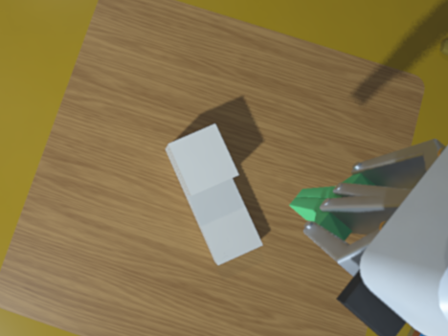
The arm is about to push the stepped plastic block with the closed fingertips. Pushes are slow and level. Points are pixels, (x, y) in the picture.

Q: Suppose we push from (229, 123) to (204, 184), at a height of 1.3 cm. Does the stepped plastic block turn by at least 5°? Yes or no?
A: Yes
